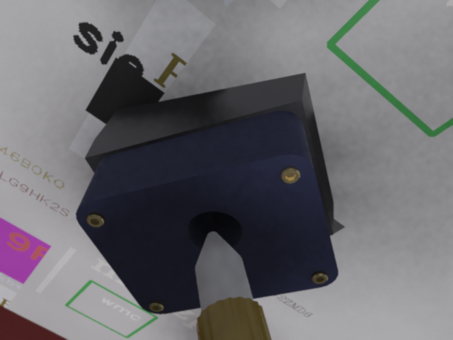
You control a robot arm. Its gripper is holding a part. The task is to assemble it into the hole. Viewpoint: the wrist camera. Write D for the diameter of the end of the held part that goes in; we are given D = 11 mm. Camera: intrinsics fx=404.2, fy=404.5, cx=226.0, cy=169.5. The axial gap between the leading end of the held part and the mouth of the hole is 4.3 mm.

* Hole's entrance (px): (214,232)
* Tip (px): (212,235)
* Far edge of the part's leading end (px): (212,239)
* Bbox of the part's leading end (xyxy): [207, 231, 218, 239]
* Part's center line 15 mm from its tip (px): (222,284)
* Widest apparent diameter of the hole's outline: 56 px
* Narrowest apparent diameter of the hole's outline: 39 px
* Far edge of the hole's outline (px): (213,250)
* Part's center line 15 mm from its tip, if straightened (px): (208,285)
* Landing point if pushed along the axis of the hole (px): (213,223)
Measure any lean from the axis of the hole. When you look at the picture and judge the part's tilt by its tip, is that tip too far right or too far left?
The tip is too far left.
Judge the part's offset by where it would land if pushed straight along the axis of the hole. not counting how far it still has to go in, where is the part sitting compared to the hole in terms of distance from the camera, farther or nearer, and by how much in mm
nearer, 3.1 mm
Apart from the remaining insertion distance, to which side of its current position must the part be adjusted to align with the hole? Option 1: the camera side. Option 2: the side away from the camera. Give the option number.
2
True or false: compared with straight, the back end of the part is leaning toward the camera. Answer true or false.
true
